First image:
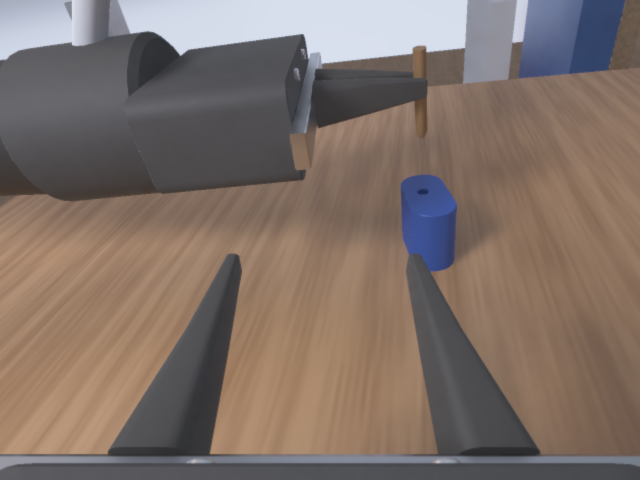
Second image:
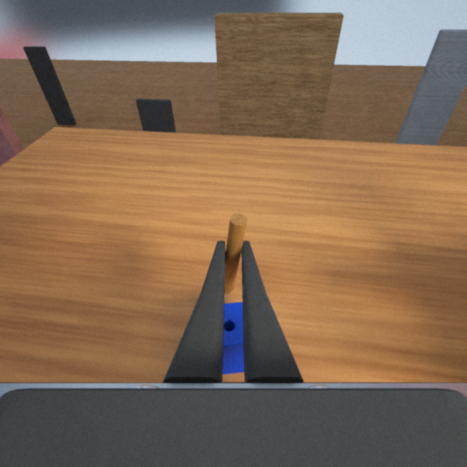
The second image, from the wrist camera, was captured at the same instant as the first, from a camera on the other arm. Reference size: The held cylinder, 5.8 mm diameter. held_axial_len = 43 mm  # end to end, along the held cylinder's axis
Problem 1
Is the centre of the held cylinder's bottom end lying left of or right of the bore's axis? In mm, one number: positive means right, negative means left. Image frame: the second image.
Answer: -0.1
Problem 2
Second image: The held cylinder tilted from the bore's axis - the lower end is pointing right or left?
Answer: Left
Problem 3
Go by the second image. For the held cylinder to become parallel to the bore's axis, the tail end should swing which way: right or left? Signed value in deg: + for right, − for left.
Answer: -7
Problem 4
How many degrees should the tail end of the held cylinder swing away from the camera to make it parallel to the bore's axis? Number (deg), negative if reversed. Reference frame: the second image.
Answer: 2
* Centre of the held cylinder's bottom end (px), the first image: (421, 136)
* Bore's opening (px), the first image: (423, 191)
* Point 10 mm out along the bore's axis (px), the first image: (423, 174)
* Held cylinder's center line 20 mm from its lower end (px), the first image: (420, 98)
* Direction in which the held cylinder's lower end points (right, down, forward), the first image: [0.18, 0.72, 0.67]
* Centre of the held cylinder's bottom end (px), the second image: (226, 290)
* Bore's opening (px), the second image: (229, 325)
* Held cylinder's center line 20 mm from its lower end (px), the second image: (231, 262)
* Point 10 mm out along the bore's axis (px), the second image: (228, 315)
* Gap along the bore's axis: 31.3 mm
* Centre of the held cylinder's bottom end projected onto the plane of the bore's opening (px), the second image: (229, 326)
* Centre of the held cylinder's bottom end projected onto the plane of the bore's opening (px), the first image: (421, 191)
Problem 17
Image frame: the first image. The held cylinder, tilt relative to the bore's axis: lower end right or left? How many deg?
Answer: 1 degree right
